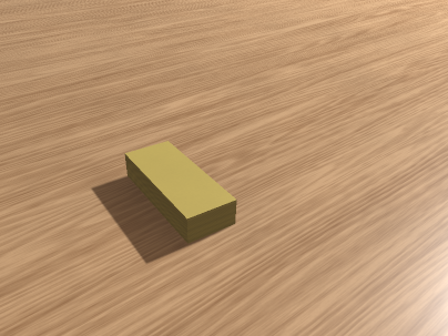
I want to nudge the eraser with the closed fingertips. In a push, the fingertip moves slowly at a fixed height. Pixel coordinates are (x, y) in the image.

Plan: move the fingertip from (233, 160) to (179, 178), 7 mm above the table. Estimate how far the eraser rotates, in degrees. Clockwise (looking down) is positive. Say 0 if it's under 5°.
-16
